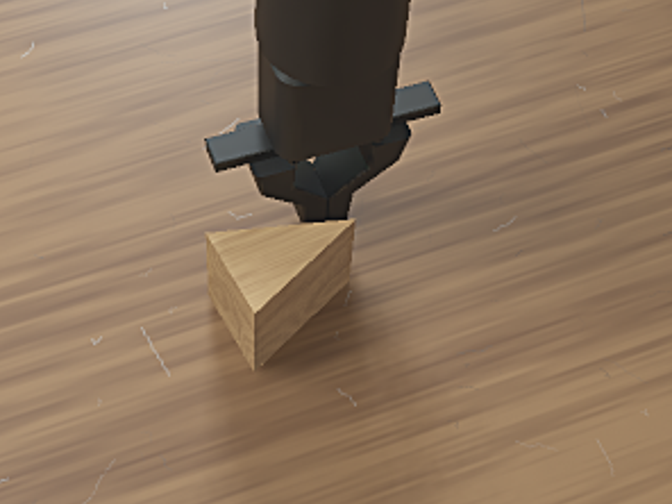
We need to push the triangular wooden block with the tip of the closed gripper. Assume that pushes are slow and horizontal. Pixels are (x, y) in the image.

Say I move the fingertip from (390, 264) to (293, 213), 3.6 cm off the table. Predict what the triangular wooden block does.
It slides, and turns counterclockwise by about 60° (seen from above).

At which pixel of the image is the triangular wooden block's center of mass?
(271, 285)

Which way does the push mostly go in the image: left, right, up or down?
left
